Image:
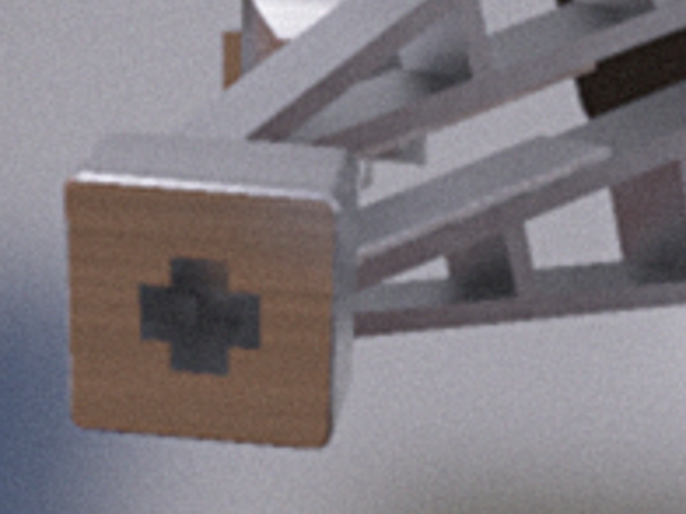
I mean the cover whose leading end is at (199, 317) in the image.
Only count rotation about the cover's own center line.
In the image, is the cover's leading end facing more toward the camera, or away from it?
toward
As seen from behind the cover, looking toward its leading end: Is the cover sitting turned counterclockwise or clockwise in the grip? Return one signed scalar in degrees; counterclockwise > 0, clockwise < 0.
15.2
